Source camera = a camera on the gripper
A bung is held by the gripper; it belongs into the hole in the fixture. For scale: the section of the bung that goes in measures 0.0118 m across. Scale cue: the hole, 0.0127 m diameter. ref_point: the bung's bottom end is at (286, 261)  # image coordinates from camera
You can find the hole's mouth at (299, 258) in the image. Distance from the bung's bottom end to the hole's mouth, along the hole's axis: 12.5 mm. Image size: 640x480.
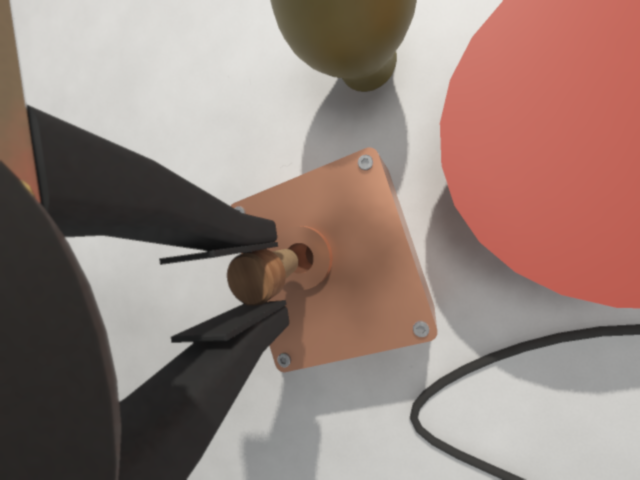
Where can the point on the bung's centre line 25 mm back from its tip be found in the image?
(249, 280)

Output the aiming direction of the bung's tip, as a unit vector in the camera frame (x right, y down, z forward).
[0.36, -0.17, 0.92]

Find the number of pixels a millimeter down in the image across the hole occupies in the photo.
2.5

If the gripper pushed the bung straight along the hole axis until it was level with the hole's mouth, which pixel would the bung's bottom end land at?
(299, 258)

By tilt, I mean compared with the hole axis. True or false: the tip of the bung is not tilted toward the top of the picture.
False

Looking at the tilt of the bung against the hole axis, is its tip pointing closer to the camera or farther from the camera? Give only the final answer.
Closer

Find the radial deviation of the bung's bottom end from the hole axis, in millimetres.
0.0 mm
